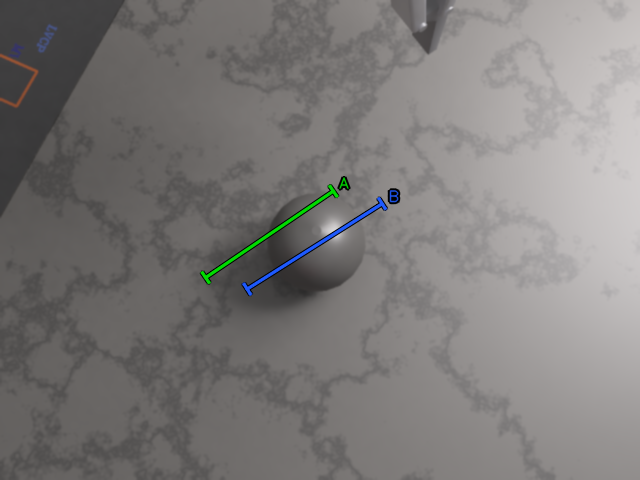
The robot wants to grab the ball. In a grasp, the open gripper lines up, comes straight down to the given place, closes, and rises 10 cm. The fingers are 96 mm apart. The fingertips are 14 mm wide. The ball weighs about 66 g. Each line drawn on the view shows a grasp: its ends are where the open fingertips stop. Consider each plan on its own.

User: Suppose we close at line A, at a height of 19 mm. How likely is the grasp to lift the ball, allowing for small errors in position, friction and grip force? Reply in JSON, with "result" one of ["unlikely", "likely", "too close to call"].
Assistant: {"result": "unlikely"}

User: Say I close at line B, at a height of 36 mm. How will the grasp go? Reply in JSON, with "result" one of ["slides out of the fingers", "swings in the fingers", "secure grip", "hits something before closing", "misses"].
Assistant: {"result": "secure grip"}
